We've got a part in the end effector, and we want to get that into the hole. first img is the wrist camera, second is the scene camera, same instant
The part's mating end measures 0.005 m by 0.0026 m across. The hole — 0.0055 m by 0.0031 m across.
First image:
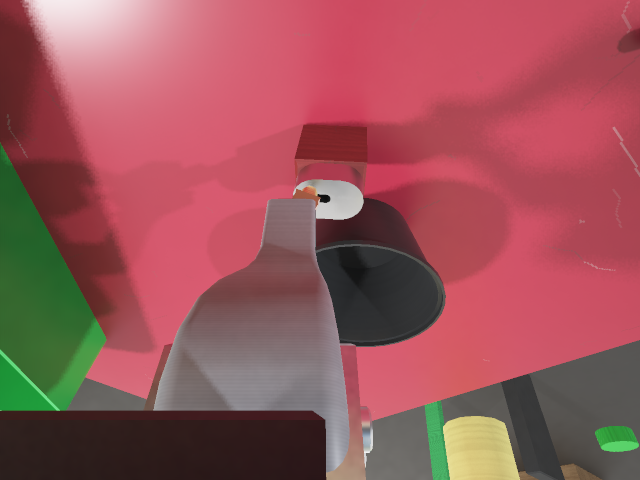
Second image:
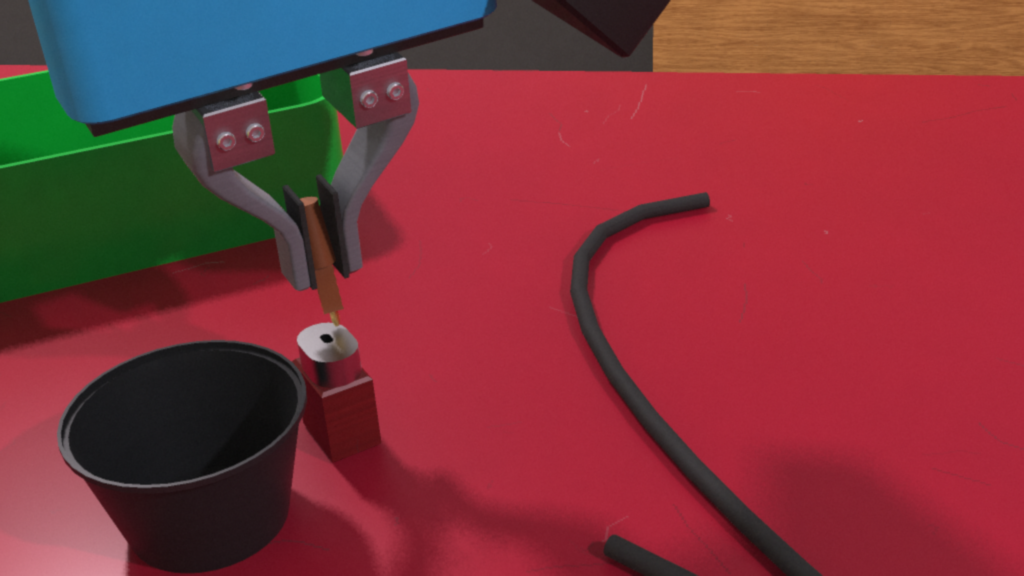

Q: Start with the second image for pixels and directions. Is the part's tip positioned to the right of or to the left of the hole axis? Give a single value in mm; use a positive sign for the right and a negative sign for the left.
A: 3.7
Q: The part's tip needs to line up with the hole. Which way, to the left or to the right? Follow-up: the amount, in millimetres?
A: Left, 3.7 mm
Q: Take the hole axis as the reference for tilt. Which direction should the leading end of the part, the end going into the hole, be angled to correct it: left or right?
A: left
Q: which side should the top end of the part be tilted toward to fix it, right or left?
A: right
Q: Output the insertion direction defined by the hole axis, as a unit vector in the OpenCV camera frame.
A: [0.06, 0.86, 0.51]
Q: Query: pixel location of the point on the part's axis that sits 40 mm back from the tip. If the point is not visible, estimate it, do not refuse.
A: [305, 203]
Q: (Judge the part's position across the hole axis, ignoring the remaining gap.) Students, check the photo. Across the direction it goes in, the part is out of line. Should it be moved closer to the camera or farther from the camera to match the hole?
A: Closer
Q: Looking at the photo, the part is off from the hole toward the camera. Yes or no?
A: No
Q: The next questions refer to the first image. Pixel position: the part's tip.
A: [311, 188]
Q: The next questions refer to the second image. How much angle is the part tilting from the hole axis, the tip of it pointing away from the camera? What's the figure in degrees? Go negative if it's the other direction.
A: -8
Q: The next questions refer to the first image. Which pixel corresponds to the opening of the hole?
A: [321, 198]
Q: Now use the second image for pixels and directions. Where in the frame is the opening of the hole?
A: [326, 338]
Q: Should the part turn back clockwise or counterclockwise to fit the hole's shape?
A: counterclockwise
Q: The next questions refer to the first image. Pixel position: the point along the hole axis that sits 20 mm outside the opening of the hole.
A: [315, 241]
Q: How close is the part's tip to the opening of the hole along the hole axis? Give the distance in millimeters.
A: 1.6 mm
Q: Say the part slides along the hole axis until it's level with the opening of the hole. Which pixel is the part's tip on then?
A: [312, 185]
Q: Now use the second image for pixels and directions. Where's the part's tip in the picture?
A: [336, 324]
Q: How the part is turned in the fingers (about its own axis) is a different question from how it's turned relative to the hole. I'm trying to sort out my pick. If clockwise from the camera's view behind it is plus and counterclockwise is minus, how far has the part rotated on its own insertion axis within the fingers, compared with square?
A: 14°
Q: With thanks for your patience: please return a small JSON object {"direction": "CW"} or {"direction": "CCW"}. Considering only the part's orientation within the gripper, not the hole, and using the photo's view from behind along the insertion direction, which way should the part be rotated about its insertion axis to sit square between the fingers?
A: {"direction": "CCW"}
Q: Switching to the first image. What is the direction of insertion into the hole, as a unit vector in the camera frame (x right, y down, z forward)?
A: [0.09, -0.69, 0.72]
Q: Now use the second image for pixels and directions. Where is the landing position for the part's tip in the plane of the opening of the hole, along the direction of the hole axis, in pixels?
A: [337, 328]
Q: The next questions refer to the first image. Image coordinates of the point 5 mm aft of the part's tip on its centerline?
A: [307, 198]
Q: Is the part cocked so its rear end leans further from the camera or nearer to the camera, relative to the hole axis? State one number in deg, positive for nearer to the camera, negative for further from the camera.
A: -4
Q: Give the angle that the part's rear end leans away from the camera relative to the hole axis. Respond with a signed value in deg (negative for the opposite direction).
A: 4
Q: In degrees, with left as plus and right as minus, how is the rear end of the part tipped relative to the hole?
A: +9°
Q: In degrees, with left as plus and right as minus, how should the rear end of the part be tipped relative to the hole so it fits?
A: -9°
